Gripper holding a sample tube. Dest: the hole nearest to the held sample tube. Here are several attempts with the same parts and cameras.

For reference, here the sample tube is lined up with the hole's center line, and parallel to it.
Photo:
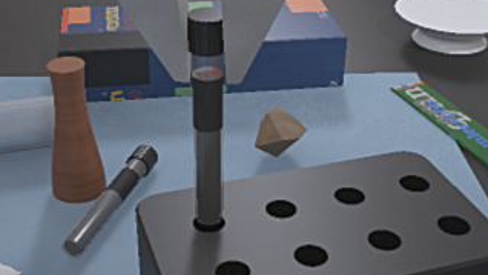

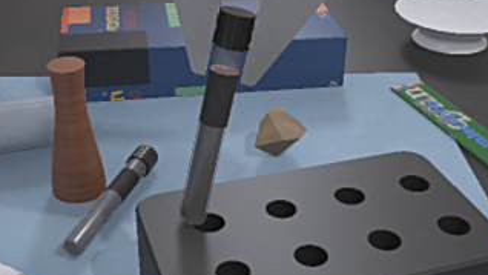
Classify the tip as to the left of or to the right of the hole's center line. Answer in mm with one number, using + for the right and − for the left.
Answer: -5

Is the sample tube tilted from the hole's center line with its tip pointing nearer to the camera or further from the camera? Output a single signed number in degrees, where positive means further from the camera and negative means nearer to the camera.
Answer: -7.9

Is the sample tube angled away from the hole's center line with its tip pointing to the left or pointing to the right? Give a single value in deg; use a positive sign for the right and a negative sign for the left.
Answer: -12.3
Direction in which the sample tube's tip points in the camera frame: [-0.21, 0.91, 0.35]

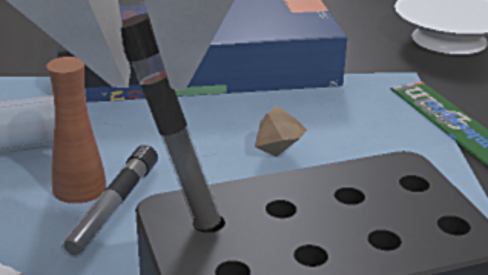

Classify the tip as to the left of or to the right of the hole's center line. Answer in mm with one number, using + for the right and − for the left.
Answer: 0

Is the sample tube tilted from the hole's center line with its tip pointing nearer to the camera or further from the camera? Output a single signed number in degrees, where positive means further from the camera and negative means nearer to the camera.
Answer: -7.3

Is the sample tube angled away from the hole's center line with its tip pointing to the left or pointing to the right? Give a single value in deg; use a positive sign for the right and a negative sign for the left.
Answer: 17.6
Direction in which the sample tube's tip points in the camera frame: [0.30, 0.88, 0.37]

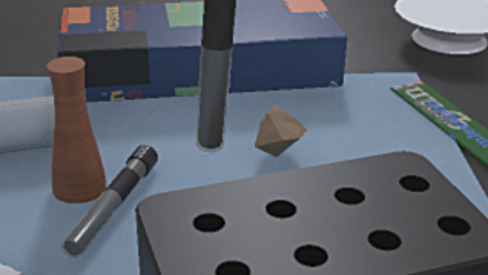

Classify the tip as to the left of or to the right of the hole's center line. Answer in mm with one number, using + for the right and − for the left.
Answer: 0

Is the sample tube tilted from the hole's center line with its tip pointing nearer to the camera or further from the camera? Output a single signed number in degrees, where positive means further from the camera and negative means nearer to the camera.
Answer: 0.8

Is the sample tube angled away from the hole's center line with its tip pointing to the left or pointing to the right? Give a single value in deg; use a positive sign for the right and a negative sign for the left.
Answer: -3.9
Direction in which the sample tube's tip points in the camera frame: [-0.08, 0.86, 0.50]

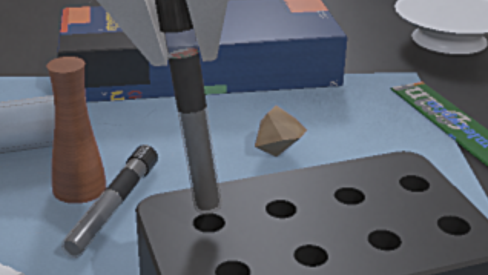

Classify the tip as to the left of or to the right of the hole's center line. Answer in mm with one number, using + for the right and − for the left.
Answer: 0

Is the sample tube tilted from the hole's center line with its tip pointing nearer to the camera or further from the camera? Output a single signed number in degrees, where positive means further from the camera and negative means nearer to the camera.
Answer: -7.7

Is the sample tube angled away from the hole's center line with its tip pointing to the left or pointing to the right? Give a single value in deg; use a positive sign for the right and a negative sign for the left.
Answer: 7.8
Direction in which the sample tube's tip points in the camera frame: [0.13, 0.92, 0.37]

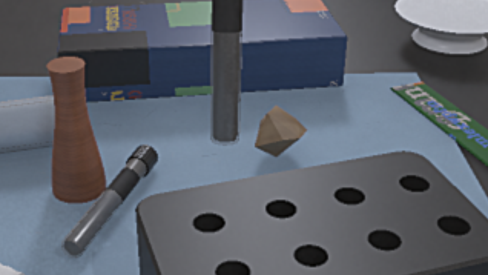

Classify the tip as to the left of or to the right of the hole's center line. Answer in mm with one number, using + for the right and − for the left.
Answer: 5

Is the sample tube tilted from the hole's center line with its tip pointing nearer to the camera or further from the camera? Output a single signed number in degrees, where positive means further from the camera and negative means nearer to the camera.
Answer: -11.4

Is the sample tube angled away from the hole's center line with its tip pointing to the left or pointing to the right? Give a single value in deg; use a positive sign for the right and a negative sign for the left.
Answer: -0.9
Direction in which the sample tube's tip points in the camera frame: [-0.02, 0.95, 0.31]

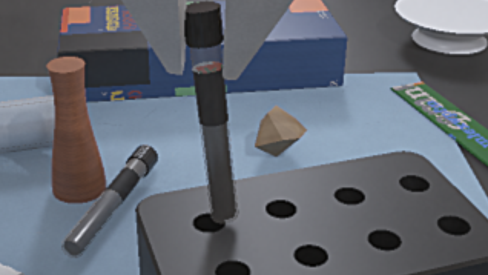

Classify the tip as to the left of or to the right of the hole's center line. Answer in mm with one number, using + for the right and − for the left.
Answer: 5

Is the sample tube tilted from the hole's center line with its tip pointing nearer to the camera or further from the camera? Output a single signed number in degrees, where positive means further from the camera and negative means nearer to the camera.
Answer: -4.7

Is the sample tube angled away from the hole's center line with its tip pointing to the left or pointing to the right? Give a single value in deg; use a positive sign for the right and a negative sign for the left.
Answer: 5.7
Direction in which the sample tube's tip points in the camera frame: [0.09, 0.90, 0.42]

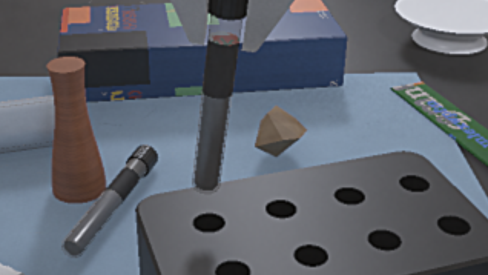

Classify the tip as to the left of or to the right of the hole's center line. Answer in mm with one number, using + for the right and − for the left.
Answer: -1

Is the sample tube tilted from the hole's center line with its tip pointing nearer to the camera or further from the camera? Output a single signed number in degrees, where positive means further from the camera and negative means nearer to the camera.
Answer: 0.7

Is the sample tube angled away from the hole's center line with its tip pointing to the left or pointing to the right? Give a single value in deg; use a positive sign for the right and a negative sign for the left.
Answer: -6.4
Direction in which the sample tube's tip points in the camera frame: [-0.12, 0.86, 0.50]
